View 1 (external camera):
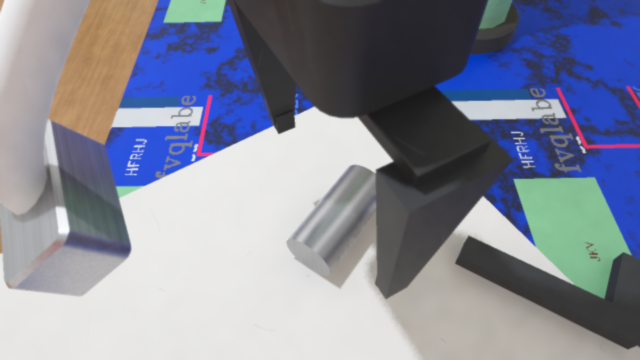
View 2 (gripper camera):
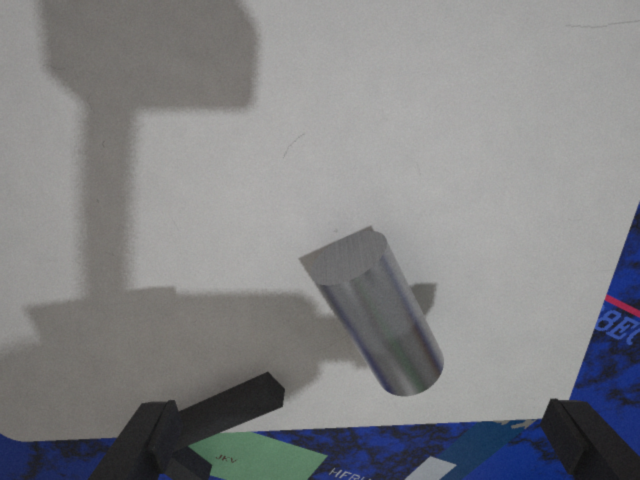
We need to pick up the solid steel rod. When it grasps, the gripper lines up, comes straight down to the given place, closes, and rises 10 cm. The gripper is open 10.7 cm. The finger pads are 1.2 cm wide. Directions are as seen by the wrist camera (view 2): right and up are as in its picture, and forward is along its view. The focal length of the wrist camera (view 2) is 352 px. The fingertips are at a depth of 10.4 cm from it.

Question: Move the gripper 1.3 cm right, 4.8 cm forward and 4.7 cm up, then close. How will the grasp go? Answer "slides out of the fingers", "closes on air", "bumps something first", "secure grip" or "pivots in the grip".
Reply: slides out of the fingers

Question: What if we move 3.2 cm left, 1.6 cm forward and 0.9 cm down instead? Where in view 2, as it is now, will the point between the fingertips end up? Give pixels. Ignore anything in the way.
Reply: (260, 413)

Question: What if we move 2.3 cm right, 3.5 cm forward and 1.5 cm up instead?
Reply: (408, 329)

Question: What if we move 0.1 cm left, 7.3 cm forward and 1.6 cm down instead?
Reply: (340, 371)

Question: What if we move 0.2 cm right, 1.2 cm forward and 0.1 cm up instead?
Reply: (361, 389)

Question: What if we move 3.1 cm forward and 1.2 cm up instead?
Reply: (350, 339)

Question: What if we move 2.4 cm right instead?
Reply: (442, 411)

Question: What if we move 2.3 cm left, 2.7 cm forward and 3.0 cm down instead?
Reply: (289, 456)

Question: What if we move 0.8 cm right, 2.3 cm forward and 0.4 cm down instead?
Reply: (373, 390)
